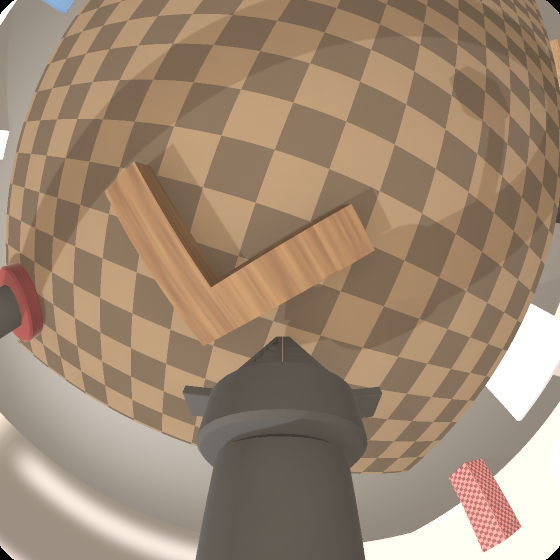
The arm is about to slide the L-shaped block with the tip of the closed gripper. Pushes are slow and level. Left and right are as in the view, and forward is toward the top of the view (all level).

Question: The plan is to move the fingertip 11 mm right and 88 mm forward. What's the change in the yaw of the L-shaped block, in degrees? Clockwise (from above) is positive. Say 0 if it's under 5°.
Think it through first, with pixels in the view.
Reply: The push goes from [282, 345] to [301, 209].
In the view, it goes mostly up.
The center of mass is at [219, 257].
The push's line passes right of the center of mass.
Pushing up, right of the center of mass, turns it counterclockwise.
Answer: -34

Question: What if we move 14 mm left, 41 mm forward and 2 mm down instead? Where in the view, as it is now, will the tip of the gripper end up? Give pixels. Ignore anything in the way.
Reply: [260, 287]

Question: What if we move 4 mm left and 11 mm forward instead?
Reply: [277, 331]
